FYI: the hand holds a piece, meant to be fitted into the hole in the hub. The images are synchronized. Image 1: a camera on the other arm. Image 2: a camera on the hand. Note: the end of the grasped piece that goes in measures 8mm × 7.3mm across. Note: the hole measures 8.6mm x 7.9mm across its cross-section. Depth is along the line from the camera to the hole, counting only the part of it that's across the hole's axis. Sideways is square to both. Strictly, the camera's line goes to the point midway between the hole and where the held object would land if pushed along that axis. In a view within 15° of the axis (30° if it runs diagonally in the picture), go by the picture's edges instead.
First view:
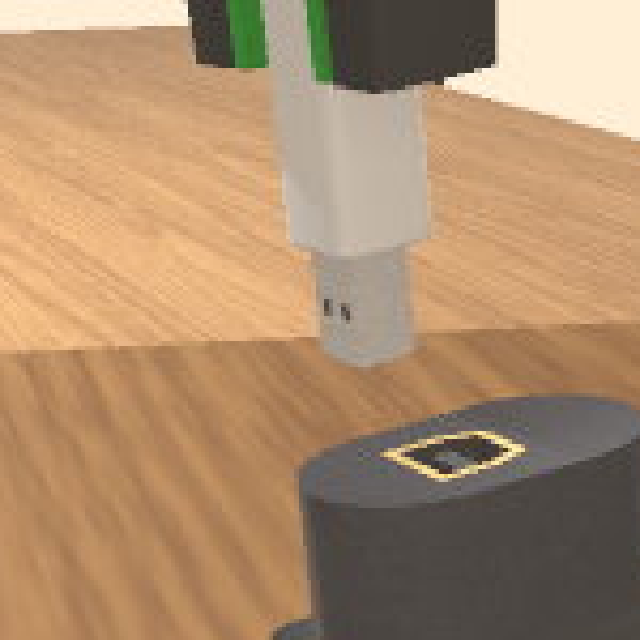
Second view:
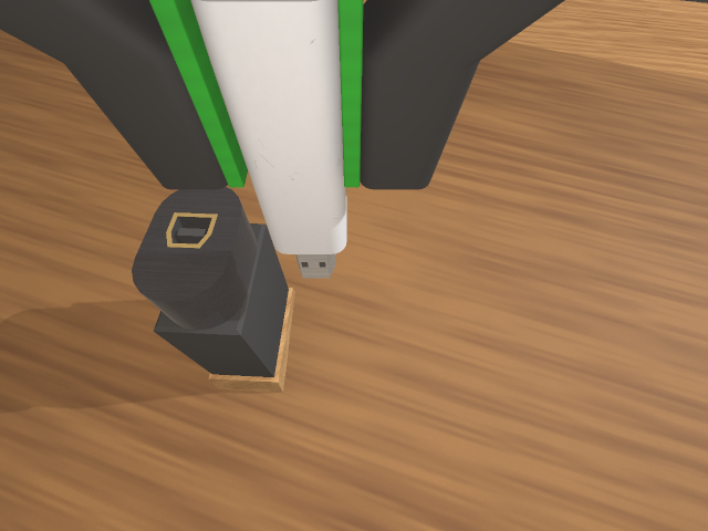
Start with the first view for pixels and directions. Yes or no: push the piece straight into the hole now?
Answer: No. Twist the piece 3° clockwise, as seen from its back end. Shift the piece 7.3 mm right and 31.5 mm towards the camera. Then push it straight in.
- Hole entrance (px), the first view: [458, 453]
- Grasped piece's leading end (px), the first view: [372, 354]
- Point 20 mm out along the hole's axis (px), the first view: [438, 239]
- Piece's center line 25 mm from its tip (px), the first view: [347, 113]
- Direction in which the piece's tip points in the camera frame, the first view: [0.14, 0.90, 0.41]
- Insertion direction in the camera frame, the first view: [0.14, 0.90, 0.41]
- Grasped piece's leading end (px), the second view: [317, 264]
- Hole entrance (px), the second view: [190, 230]
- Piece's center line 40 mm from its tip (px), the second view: [287, 90]
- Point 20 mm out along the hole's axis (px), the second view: [147, 165]
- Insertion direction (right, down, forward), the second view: [0.00, 0.52, 0.85]
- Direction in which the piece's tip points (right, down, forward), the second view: [0.00, 0.52, 0.85]
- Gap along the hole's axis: 1.0 mm
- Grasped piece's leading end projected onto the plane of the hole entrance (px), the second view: [317, 266]
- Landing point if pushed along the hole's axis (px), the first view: [373, 364]

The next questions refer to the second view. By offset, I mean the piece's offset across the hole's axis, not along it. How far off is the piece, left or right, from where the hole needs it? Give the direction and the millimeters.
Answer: 22.6 mm right

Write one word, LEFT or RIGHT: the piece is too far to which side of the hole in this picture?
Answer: RIGHT
